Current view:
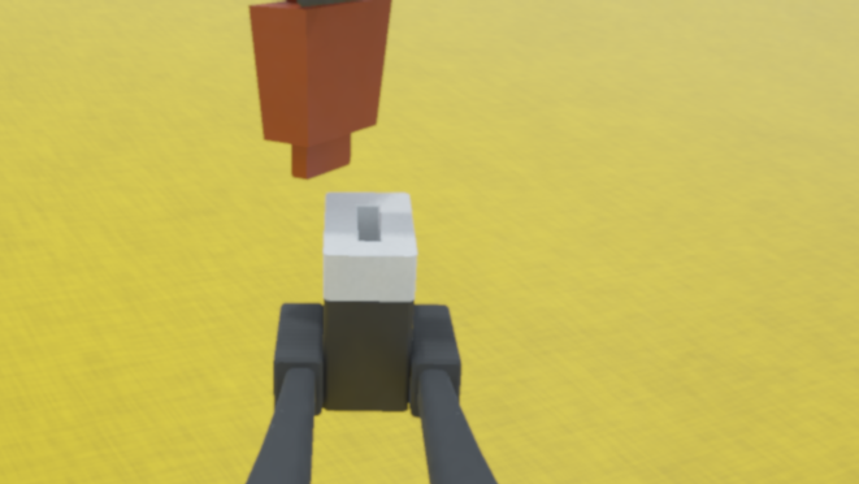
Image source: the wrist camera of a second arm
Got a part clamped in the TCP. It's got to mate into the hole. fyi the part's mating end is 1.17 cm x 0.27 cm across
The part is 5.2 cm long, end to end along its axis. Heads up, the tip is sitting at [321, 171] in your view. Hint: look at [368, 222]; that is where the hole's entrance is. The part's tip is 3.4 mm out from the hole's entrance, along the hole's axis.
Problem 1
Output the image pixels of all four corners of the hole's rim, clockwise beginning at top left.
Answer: [357, 204], [378, 204], [381, 241], [358, 240]
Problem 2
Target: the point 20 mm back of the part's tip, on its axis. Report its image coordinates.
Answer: [323, 25]
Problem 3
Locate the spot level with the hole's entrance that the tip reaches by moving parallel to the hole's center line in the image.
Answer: [321, 193]
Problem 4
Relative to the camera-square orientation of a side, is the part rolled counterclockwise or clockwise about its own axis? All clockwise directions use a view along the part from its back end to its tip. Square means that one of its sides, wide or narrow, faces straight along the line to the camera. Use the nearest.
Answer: clockwise
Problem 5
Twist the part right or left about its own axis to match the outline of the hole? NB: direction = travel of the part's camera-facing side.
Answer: right
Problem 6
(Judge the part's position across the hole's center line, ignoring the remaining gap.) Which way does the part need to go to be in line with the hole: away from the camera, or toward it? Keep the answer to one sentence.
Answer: It needs to go toward the camera.
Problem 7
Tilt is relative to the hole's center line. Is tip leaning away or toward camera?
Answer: toward
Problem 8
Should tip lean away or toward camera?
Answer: away
